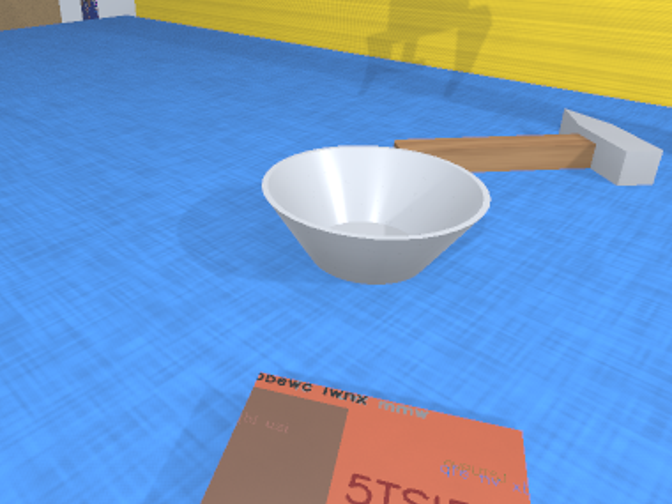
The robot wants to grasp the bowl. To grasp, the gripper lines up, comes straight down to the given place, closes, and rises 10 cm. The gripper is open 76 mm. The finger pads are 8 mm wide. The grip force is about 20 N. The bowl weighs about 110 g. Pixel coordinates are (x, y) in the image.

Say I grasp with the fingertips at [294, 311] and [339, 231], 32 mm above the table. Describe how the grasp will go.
It swings in the fingers, since they grip too far from its center of mass.
